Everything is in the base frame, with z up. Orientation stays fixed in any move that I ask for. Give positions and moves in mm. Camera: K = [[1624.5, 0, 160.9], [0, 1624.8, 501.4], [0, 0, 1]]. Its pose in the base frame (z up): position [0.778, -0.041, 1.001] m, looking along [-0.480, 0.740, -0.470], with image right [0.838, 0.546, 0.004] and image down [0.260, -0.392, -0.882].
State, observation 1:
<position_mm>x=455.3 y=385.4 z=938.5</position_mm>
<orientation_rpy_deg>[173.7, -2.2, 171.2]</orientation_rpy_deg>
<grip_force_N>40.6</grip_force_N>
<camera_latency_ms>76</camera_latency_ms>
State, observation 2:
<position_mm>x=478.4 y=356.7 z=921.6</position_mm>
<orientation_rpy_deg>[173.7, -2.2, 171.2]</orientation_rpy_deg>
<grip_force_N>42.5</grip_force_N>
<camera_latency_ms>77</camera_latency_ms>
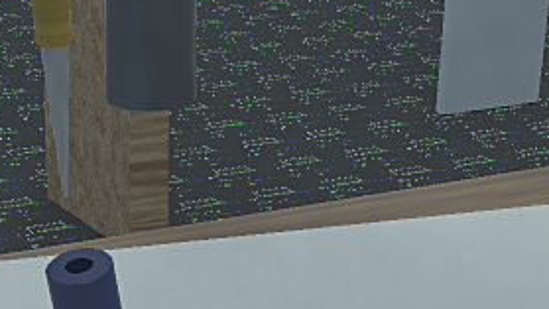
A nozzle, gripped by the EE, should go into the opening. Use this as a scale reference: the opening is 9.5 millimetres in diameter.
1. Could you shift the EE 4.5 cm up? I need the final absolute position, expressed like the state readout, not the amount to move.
x=478.4 y=356.7 z=966.6
